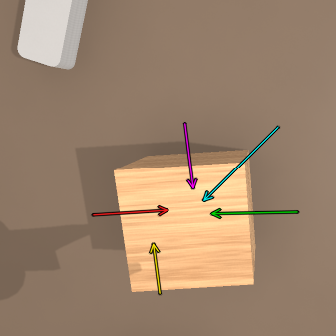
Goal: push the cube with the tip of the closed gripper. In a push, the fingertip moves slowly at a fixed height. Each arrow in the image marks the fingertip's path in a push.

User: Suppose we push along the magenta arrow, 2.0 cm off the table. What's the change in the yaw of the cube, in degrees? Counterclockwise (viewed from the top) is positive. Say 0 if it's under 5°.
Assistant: 0
